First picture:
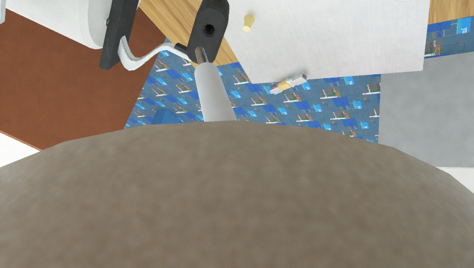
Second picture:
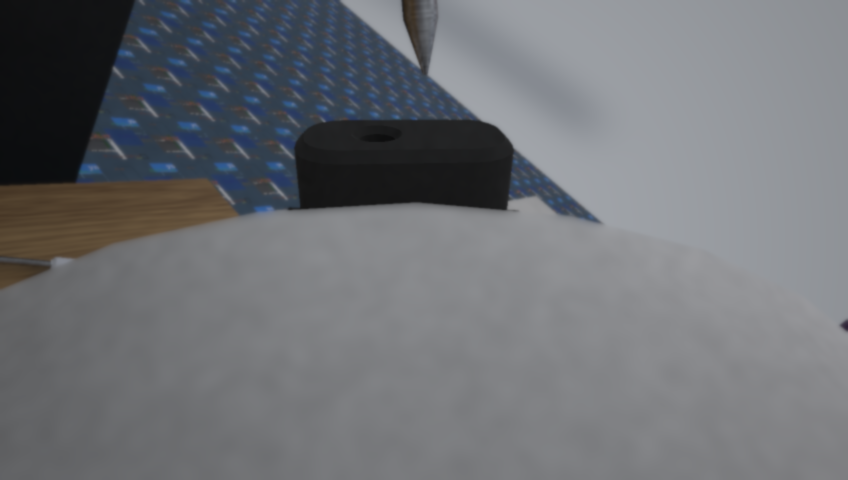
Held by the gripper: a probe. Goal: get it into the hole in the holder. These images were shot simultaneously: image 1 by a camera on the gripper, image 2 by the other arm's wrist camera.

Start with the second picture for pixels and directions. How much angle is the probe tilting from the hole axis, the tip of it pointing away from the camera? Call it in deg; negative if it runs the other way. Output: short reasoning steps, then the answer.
If it were straight, the probe would be seen about 77° from end-on
It's seen about 87° from end-on
Its rear end leans 87 - 77 = 10° away from the camera, so its tip points toward the camera
Answer: -10
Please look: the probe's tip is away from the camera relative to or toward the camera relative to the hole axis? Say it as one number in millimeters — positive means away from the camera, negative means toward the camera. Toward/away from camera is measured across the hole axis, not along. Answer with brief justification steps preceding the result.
The second picture: tip at (425, 74), hole at (376, 133)
The first picture: tip at (198, 46), hole at (209, 30)
Let g be the gap along the axis, d the offset away from the second picture's camera, and s the offset to the right in the second picture
s ≈ 7.1 mm
In the second picture it looks 8.2 mm out along the axis: 0.95 g + 0.32 d - 0.01 s = 8.2
In the first picture it looks -3.1 mm across the axis (right is positive): 0.99 d - 0.12 s = -3.1
Solving: g = 9.5 mm, d = -2.3 mm
Answer: -2.3
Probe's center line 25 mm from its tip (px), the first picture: (203, 64)
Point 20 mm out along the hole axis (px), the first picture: (205, 42)
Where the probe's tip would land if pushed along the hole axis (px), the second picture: (423, 138)
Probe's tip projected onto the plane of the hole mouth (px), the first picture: (200, 40)
